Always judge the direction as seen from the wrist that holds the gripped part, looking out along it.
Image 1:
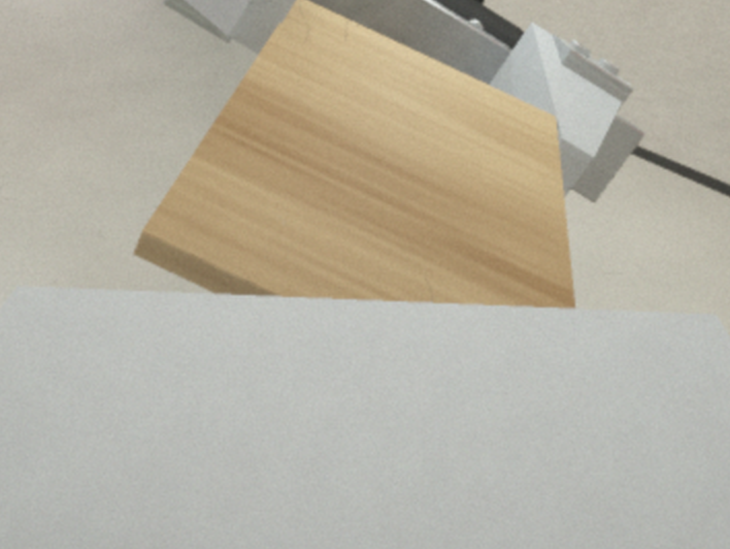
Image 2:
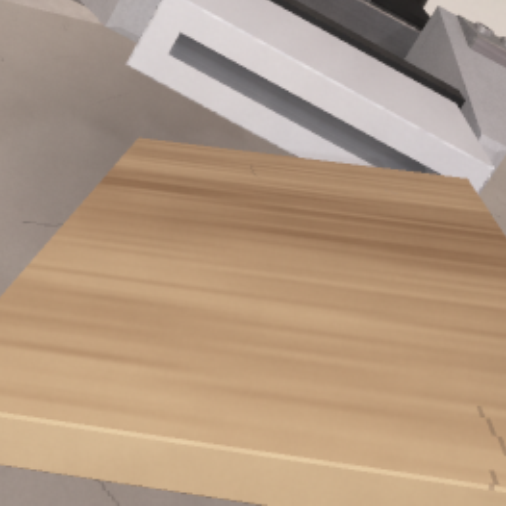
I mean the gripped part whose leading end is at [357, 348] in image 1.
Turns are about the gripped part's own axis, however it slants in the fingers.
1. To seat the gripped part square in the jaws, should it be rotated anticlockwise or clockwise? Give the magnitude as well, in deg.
Anticlockwise, 8°

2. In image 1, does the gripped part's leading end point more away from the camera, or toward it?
Toward

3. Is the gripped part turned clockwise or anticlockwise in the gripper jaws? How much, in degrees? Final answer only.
Clockwise, 8°
